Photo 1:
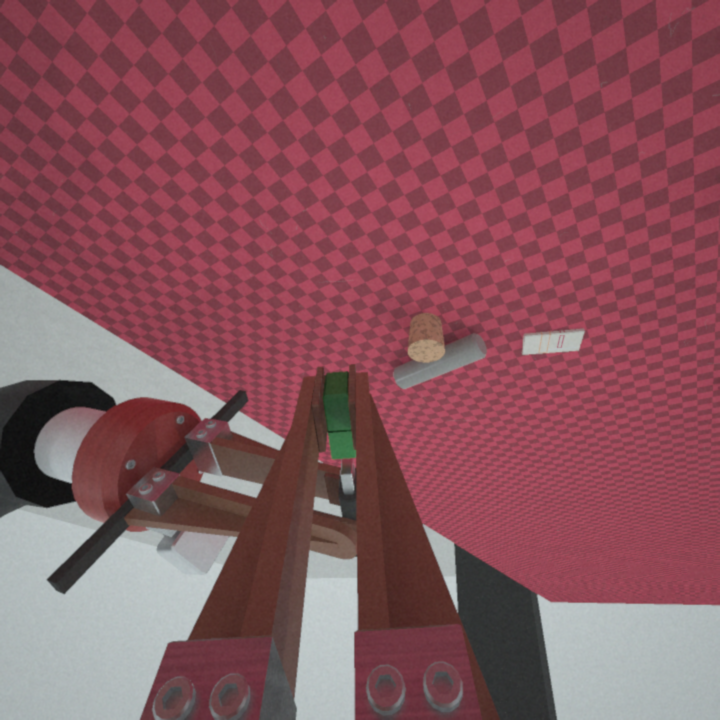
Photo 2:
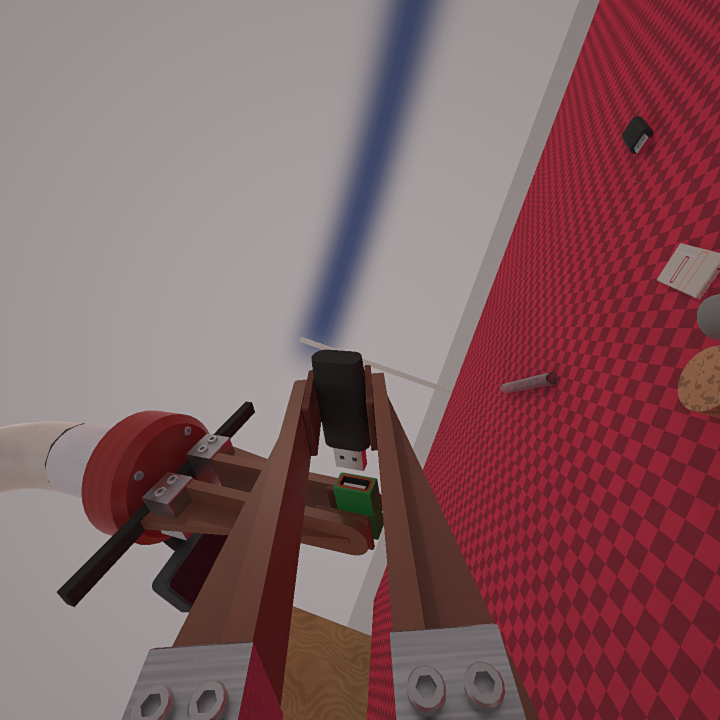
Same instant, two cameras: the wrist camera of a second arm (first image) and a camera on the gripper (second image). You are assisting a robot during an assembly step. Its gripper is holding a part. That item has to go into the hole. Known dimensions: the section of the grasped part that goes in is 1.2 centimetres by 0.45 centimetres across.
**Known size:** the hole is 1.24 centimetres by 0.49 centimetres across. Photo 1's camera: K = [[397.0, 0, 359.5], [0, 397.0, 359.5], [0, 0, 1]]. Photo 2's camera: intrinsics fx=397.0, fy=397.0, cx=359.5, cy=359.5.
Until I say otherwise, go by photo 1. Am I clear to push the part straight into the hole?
Yes. It's lined up and straight, so slide it straight in.
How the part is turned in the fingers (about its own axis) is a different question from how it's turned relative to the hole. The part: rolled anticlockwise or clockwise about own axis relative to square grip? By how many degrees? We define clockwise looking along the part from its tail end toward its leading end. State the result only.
clockwise, 20°
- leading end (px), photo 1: (346, 462)
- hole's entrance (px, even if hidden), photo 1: (344, 444)
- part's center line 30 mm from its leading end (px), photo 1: (354, 511)
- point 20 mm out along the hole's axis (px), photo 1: (349, 481)
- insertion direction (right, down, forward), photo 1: [-0.08, -0.87, -0.49]
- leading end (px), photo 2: (351, 465)
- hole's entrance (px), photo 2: (355, 482)
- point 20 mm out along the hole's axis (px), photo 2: (347, 445)
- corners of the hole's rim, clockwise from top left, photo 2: (343, 475), (371, 480), (367, 489), (339, 484)
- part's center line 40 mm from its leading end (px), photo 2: (339, 381)
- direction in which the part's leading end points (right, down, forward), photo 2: [0.10, 0.87, 0.48]
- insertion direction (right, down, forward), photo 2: [0.14, 0.87, 0.48]
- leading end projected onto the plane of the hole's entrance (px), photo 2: (355, 482)
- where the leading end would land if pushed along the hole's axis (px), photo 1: (344, 444)
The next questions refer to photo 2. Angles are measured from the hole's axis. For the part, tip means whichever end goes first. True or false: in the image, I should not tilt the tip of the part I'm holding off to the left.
True
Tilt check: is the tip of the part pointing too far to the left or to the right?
left
